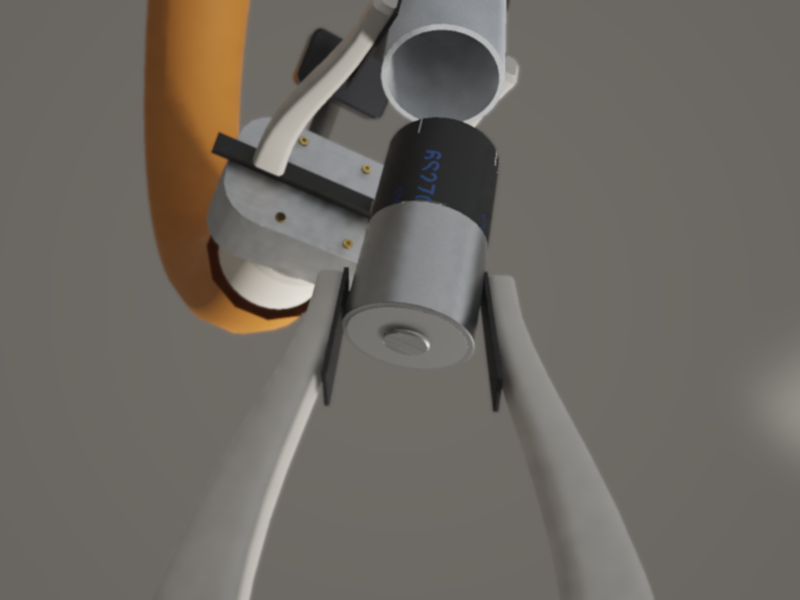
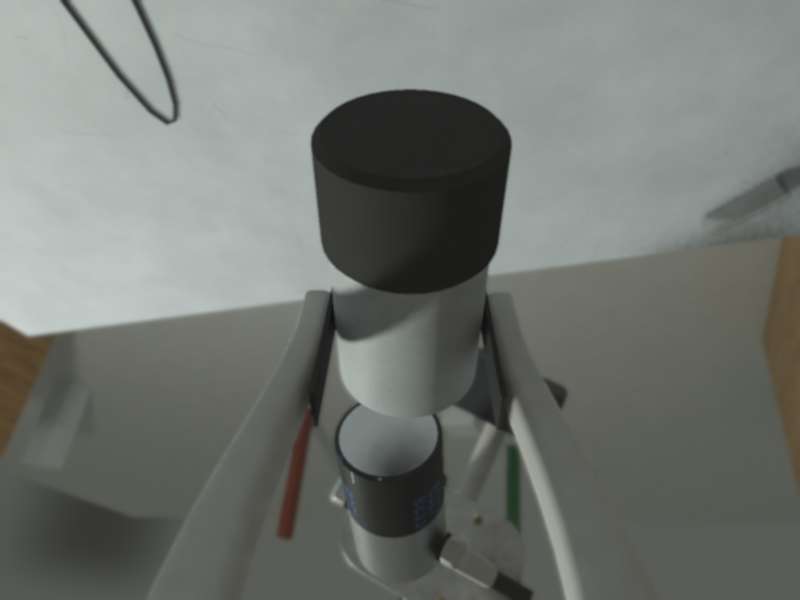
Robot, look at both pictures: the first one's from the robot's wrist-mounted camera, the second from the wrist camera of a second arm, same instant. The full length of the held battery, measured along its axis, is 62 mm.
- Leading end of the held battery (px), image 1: [443, 160]
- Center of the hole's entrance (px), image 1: [442, 80]
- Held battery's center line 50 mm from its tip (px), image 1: [414, 302]
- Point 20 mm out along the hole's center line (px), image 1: [438, 125]
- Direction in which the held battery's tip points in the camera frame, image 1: [0.18, -0.83, 0.52]
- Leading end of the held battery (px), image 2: [388, 433]
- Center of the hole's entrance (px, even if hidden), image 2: [407, 362]
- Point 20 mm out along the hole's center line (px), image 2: [407, 406]
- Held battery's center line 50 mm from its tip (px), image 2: [398, 522]
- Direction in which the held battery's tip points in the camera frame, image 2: [-0.06, -0.76, -0.64]
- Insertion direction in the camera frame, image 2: [0.00, -0.73, -0.68]
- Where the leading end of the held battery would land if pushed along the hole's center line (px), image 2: [387, 377]
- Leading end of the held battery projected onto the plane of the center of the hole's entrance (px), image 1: [448, 100]

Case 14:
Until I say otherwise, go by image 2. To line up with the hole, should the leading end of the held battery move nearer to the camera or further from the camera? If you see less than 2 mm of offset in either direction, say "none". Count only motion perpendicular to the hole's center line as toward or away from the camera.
Further

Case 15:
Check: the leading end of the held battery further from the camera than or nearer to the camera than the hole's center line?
Nearer

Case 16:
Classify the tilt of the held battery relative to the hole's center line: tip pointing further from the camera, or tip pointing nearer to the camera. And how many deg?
Further, 3°

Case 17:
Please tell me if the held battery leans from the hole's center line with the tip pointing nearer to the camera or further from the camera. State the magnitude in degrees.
Further, 3°

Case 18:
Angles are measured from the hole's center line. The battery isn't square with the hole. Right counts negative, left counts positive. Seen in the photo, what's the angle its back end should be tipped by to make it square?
4°
